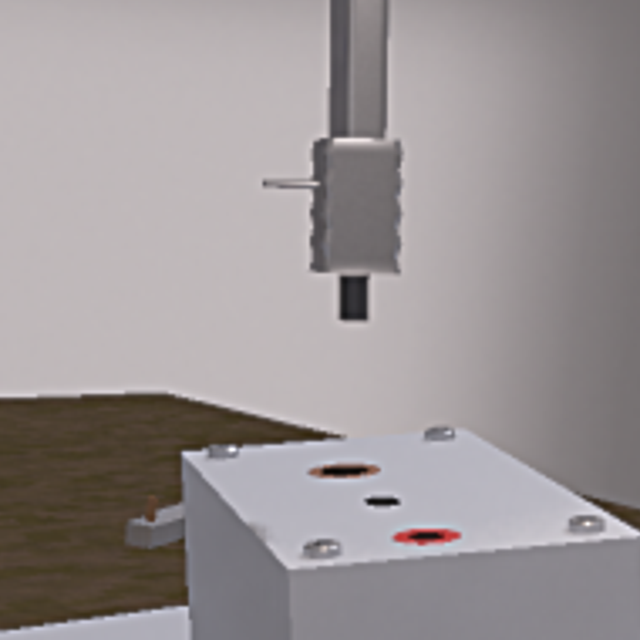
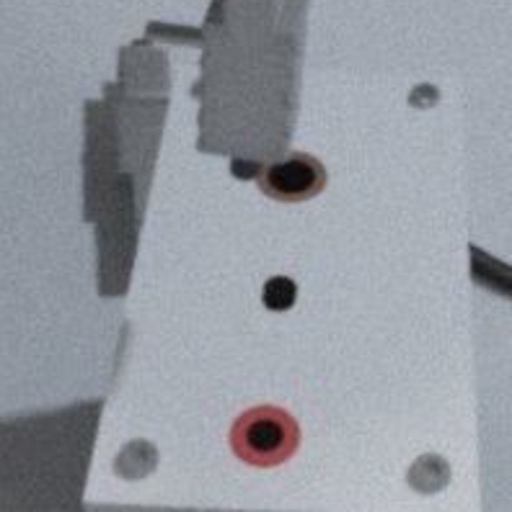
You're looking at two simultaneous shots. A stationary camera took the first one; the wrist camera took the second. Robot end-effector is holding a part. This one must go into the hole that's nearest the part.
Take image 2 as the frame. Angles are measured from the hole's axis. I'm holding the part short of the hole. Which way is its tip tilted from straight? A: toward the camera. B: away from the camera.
A
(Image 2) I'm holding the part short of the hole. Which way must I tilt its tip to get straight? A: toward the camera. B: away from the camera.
B
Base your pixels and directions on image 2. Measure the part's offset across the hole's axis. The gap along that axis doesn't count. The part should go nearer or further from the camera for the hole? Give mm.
Further, 1.3 mm.
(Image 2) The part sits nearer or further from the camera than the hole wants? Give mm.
Nearer, 1.3 mm.
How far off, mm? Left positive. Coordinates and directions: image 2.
3.6 mm
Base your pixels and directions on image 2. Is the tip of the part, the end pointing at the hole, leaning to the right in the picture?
No
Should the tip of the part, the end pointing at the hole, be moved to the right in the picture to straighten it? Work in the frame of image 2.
Yes
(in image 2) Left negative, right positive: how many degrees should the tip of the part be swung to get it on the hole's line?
4.7°
